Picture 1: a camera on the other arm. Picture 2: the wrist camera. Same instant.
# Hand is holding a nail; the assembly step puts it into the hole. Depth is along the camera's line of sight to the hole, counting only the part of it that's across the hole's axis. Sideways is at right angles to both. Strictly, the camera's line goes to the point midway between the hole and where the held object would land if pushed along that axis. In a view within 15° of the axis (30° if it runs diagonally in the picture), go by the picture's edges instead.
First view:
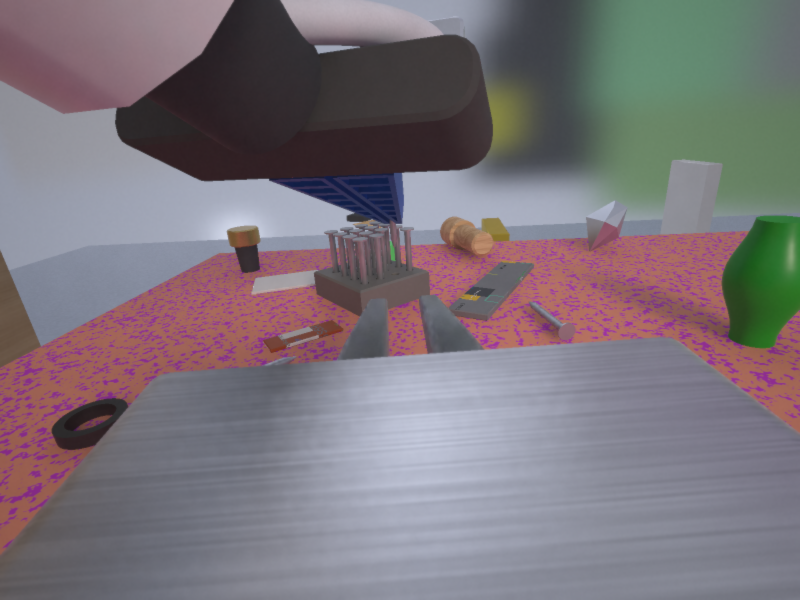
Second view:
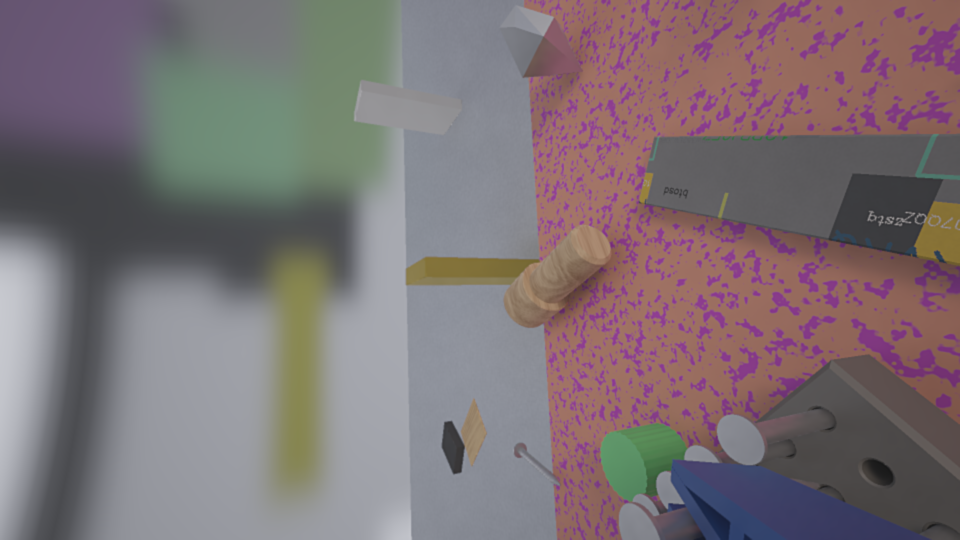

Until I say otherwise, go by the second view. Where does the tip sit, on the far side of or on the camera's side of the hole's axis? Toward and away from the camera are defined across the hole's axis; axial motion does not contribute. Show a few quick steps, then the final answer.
The second view: tip at (817, 484), hole at (876, 472)
The first view: tip at (394, 248), hole at (395, 273)
Let g be the gap along the axis, d the offset away from the second view's camera, and s the offset downward in the second view
s ≈ -1.5 mm
In the second view it looks 9.7 mm out along the axis: 0.47 g + 0.88 d + 0.01 s = 9.7
In the first view it looks 17.8 mm out along the axis: 0.95 g + 0.26 d - 0.15 s = 17.8
Solving: g = 18.1 mm, d = 1.4 mm
=> Far side

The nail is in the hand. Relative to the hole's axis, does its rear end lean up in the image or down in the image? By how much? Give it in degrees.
Up, 2°

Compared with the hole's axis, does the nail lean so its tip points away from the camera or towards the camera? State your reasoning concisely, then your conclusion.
If it were straight, the nail would be seen about 33° from end-on
It's seen about 36° from end-on
Its rear end leans 36 - 33 = 3° away from the camera, so its tip points towards the camera
=> Towards

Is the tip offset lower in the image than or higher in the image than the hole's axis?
Higher
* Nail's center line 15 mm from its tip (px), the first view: (393, 226)
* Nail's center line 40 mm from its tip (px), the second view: (667, 529)
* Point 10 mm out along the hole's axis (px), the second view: (851, 482)
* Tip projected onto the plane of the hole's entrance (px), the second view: (864, 467)
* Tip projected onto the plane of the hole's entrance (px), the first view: (396, 273)

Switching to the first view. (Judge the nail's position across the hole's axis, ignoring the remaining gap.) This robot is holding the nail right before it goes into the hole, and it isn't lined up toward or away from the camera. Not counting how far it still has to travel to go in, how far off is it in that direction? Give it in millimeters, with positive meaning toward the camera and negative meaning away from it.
-1.9 mm

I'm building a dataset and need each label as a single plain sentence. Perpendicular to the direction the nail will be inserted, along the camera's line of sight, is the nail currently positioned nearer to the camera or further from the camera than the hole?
It is positioned further from the camera.

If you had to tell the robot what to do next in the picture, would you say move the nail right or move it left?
I'd say move it left.

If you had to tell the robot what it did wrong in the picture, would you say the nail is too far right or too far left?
I'd say it's too far right.
